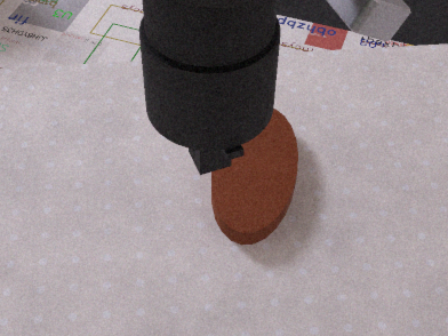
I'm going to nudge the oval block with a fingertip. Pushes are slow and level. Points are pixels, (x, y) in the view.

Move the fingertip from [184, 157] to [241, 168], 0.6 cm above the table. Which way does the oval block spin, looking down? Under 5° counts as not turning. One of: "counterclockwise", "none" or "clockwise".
none
